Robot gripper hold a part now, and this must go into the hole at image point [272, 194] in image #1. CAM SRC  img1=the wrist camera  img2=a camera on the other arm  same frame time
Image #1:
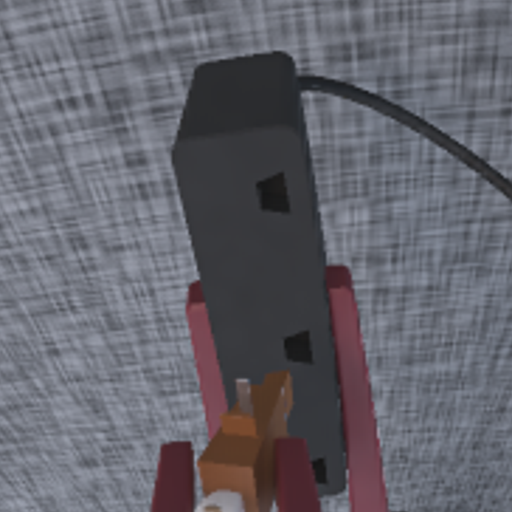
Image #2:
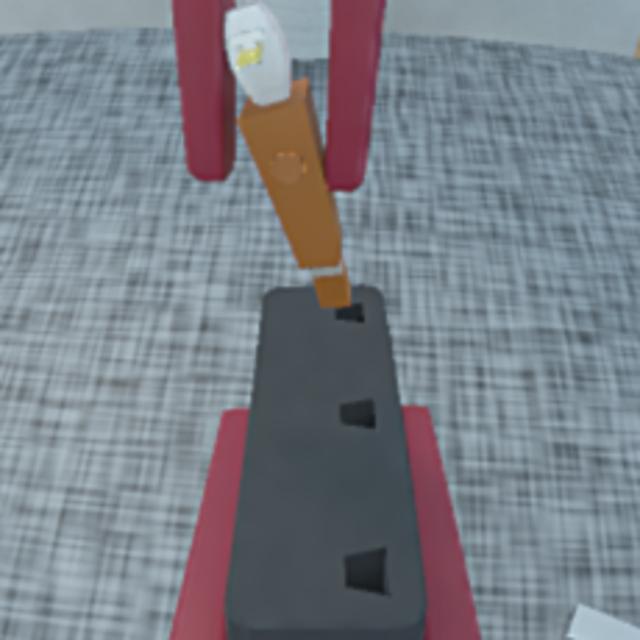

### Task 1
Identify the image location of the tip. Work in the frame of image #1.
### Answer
(280, 384)

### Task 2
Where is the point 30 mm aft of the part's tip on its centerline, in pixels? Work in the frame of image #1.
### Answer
(237, 489)

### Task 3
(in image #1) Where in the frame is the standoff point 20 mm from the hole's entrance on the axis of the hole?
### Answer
(272, 241)

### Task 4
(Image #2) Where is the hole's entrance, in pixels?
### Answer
(349, 312)

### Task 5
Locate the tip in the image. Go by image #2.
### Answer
(336, 298)

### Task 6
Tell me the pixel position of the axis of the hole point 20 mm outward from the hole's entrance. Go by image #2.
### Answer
(347, 221)

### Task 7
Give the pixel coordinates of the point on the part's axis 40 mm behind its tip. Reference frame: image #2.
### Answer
(261, 58)

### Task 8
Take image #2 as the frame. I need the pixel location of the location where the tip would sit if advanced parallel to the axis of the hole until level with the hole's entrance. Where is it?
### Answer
(337, 397)

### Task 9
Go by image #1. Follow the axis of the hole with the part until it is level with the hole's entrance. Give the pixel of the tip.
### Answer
(280, 331)

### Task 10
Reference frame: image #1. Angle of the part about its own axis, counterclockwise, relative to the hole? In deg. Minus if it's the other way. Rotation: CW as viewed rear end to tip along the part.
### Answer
-2

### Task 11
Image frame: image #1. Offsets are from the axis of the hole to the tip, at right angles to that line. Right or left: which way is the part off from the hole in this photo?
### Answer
It's off to the right.

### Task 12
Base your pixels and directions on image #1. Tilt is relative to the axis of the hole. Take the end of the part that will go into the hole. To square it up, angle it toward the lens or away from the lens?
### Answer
Away from the lens

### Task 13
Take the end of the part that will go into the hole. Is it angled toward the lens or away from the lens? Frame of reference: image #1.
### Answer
Toward the lens

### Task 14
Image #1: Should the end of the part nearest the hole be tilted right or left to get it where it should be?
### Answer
left

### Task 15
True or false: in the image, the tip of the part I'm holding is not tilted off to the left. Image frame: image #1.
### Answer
True

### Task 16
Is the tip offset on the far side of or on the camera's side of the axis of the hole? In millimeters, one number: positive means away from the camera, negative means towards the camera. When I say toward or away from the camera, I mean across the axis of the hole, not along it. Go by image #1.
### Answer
32.3

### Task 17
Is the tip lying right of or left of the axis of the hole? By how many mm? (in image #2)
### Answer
Left, 2.3 mm

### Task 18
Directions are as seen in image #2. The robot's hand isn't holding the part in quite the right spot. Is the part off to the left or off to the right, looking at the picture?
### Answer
It's off to the left.
